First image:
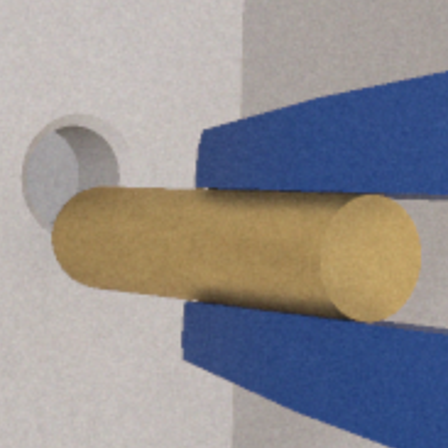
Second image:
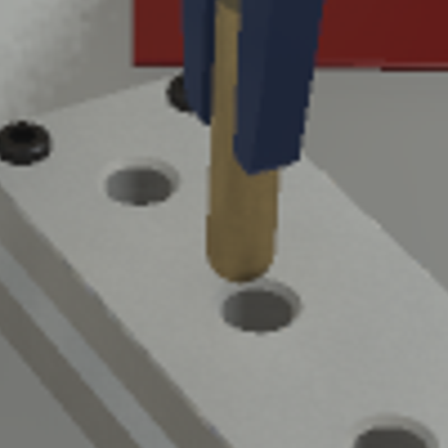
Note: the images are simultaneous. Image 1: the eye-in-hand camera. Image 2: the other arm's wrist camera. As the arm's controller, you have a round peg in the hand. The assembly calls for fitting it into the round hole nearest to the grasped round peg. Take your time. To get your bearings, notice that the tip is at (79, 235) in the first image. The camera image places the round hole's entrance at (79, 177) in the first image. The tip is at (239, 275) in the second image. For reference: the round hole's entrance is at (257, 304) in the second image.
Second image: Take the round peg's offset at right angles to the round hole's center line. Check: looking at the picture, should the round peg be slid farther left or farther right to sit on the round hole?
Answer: Farther right

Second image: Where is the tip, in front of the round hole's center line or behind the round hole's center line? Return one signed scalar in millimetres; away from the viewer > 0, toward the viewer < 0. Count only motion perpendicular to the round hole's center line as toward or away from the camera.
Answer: 4

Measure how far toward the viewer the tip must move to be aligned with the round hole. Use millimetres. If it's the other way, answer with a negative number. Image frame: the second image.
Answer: 4
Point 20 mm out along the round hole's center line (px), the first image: (235, 181)
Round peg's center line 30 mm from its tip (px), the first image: (333, 255)
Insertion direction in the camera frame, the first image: [-0.61, 0.01, 0.79]
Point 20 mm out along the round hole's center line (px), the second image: (266, 141)
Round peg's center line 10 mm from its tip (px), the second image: (243, 195)
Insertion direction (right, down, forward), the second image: [-0.05, 0.88, 0.47]
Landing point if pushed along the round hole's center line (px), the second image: (238, 281)
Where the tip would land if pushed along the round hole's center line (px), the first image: (74, 235)
